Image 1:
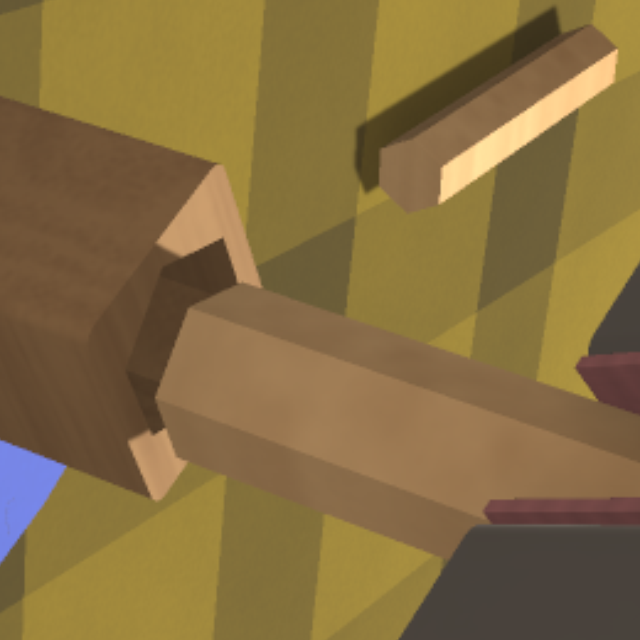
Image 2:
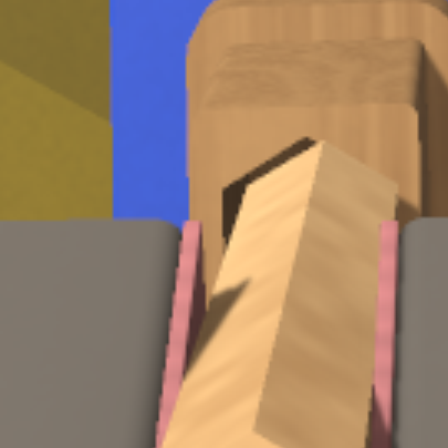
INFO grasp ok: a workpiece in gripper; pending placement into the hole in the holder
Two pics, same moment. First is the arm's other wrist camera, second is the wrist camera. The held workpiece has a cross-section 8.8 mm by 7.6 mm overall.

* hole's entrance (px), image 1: [187, 336]
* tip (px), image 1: [209, 369]
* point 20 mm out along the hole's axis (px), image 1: [565, 469]
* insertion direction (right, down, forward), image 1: [-0.86, -0.32, 0.40]
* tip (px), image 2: [322, 229]
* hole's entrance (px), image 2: [307, 236]
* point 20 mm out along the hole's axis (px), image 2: [278, 359]
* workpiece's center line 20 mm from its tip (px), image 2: [296, 353]
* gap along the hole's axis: 1.6 mm
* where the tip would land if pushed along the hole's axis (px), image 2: [324, 221]
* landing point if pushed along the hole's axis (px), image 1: [181, 359]
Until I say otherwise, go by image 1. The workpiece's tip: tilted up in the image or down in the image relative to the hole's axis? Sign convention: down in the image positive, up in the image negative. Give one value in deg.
0.0
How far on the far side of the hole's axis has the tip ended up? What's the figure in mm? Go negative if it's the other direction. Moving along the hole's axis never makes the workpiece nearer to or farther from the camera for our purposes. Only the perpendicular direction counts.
0.2
